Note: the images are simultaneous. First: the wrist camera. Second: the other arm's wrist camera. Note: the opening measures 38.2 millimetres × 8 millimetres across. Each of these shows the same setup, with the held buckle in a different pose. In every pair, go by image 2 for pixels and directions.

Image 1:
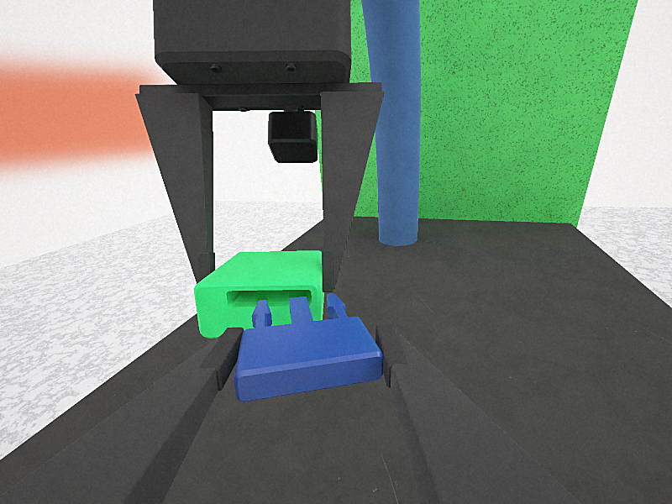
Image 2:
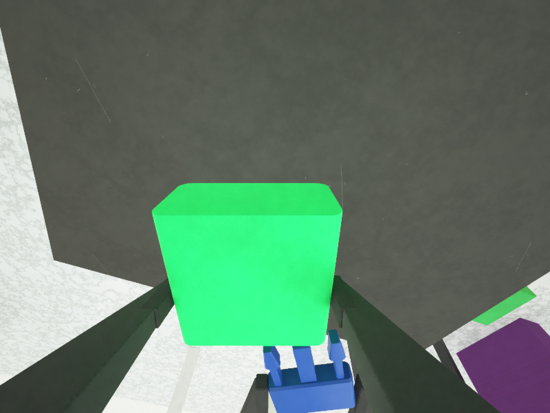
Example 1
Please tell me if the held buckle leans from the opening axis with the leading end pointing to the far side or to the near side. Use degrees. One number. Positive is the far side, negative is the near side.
-1
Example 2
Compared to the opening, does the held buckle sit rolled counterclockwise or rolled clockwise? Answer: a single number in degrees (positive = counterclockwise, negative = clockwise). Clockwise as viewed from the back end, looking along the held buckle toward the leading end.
0

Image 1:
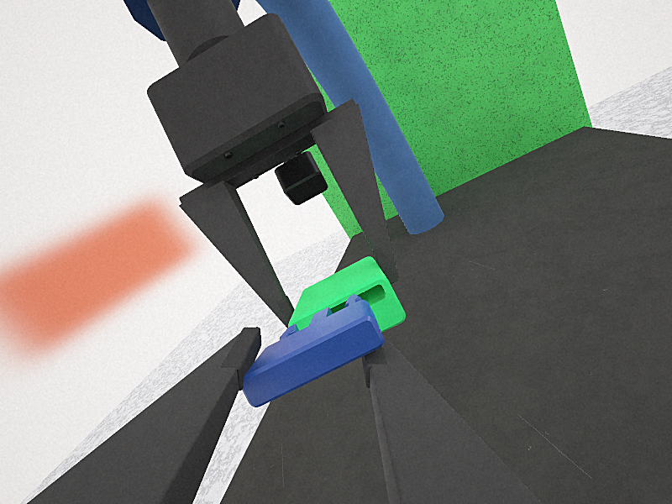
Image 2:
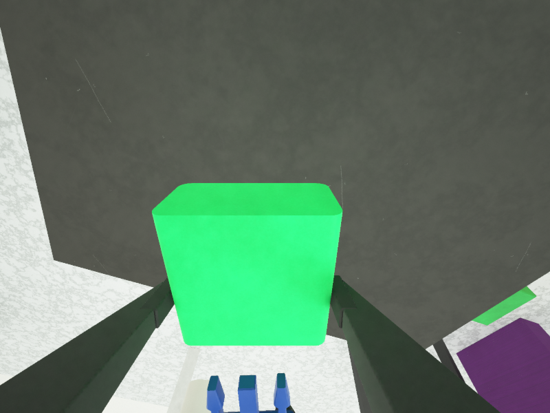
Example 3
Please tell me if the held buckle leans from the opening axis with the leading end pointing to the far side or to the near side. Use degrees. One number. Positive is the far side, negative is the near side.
+7
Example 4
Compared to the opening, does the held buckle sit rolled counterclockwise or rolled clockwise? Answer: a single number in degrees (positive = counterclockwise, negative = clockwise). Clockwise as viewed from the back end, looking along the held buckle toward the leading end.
-1
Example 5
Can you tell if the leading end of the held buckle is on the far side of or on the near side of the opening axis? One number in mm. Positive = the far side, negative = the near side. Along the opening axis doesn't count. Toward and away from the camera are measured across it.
-7.2

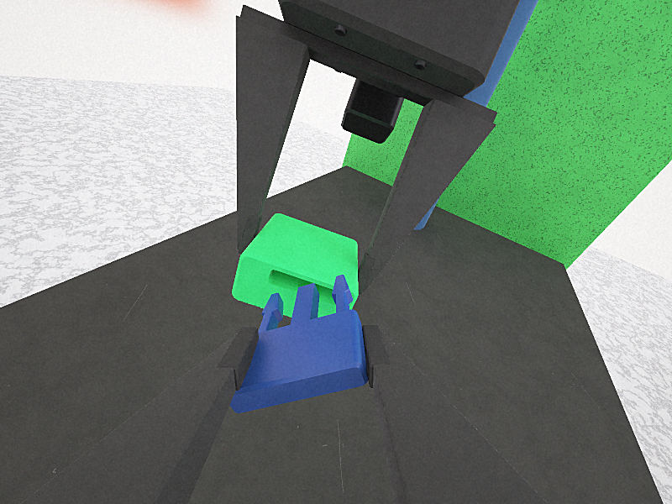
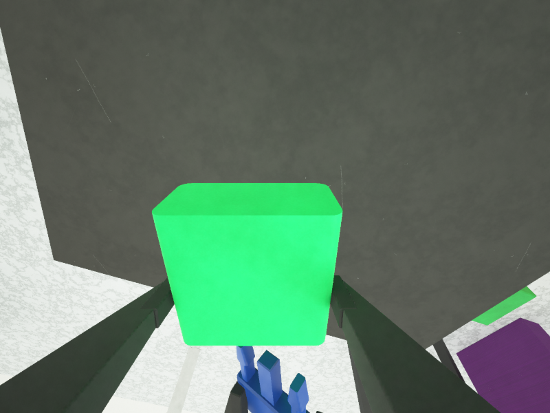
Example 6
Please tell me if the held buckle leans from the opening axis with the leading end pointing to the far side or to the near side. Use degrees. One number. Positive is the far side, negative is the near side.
+1
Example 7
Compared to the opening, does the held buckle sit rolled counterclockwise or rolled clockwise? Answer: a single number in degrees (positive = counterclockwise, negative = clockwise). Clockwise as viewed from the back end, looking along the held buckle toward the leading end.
+38
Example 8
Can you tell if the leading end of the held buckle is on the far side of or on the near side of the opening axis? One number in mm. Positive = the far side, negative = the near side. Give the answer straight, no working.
-5.9

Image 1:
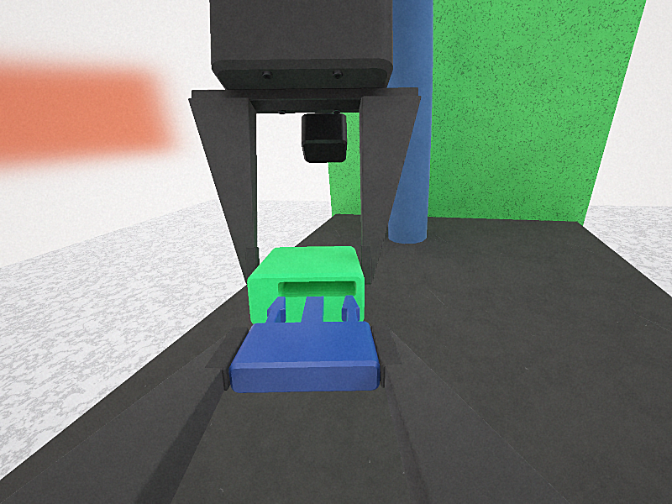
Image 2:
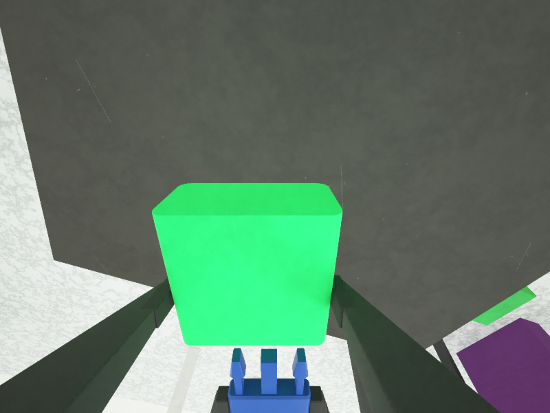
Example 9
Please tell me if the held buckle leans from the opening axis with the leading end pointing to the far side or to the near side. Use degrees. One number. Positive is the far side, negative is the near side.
0
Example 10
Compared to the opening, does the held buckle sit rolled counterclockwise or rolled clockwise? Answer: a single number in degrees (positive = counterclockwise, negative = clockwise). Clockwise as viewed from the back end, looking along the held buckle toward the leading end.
0
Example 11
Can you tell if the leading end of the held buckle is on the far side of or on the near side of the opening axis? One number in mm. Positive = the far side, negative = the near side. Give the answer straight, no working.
0.0
